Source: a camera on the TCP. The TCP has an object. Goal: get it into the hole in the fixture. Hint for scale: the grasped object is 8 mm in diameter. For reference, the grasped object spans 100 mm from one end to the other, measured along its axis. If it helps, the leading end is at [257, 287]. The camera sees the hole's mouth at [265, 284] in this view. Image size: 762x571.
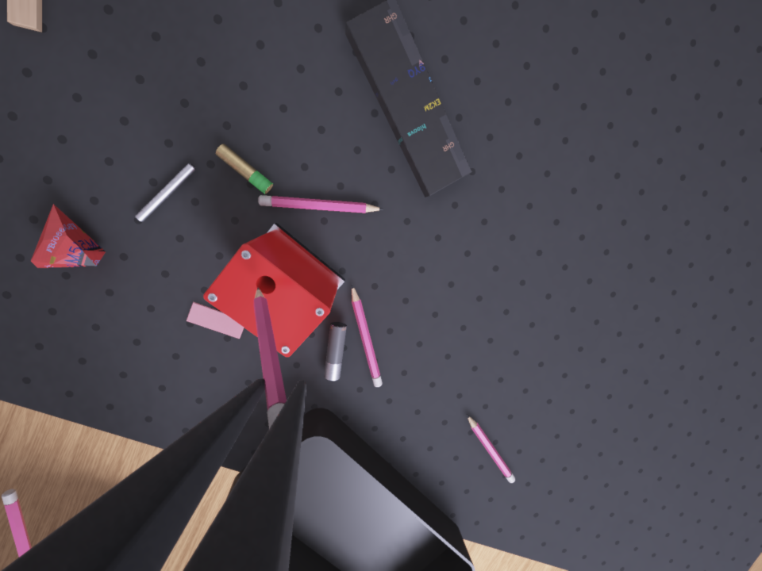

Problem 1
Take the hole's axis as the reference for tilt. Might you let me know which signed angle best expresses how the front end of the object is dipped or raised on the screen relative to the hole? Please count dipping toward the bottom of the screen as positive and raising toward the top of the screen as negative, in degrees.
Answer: -15°

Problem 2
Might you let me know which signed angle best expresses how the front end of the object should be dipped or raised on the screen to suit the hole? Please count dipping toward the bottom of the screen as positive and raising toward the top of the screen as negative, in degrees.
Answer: +15°

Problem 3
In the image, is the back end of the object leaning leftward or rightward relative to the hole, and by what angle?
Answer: Rightward, 21°

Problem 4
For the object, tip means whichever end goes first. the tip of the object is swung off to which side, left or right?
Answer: left
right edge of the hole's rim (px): [275, 284]
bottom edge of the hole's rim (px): [267, 294]
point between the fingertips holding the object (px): [282, 383]
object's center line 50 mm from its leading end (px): [266, 341]
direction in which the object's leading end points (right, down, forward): [-0.39, -0.53, 0.76]
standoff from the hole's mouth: 6.5 mm
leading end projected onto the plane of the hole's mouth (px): [261, 284]
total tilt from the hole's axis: 27°
